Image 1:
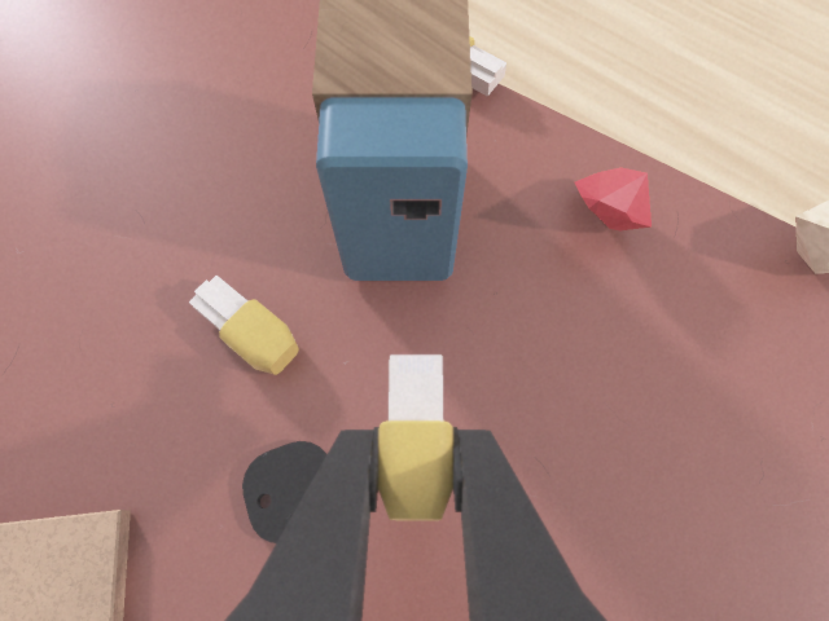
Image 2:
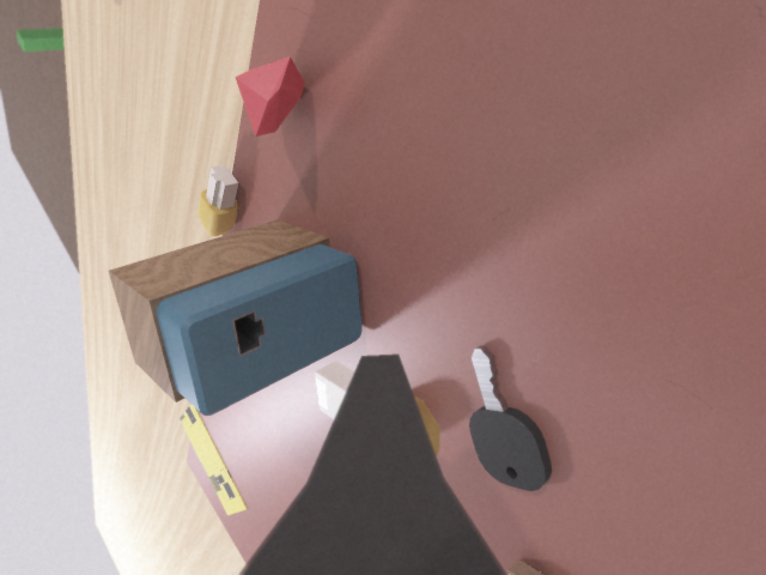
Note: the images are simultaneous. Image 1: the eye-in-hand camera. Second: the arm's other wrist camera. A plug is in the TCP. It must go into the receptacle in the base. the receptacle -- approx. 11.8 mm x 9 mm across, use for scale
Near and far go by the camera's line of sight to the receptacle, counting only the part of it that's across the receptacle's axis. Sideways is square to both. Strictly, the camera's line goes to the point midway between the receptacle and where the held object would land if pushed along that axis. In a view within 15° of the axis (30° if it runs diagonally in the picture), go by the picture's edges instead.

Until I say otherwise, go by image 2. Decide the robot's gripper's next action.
It's lined up and straight, so push it straight in.
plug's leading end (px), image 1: (416, 359)
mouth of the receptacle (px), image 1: (415, 207)
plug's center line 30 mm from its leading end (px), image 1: (415, 498)
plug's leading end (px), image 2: (326, 384)
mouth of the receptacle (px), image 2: (247, 333)
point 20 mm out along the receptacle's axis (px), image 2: (284, 357)
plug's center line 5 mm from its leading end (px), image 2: (339, 392)
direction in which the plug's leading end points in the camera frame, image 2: [-0.69, -0.27, 0.67]
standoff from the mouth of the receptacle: 39.5 mm
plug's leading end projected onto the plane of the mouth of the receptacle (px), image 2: (247, 333)
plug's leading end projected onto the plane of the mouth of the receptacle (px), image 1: (415, 207)
